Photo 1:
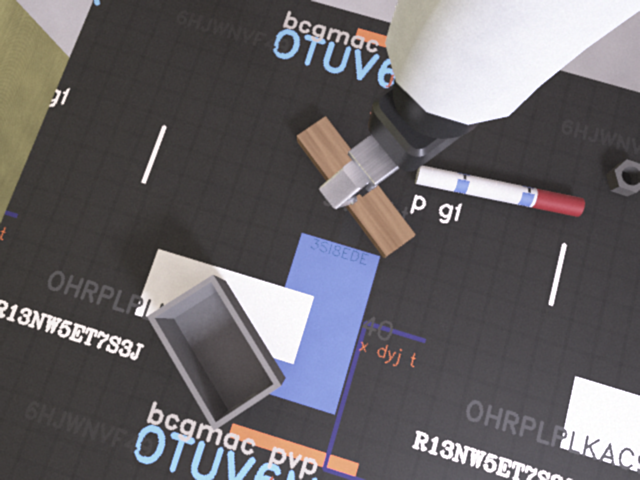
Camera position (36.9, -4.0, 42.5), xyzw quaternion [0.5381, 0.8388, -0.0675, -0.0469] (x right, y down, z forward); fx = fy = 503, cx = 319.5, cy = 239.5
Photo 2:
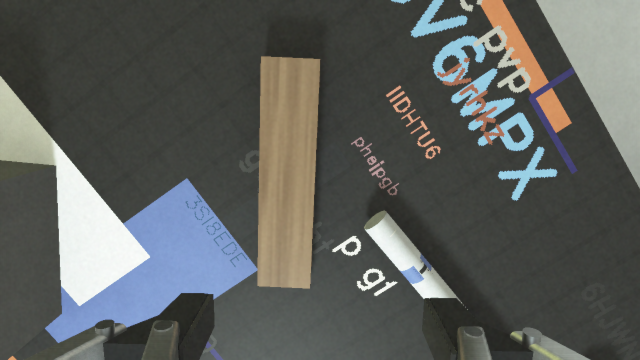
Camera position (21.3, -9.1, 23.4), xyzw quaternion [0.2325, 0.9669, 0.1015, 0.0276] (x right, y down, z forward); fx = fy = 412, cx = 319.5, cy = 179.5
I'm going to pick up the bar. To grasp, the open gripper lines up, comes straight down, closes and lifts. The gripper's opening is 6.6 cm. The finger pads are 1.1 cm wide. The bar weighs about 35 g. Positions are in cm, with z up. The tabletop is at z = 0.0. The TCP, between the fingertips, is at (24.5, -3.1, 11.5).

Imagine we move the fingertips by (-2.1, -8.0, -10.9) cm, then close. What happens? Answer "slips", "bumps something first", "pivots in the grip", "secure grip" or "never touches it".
secure grip
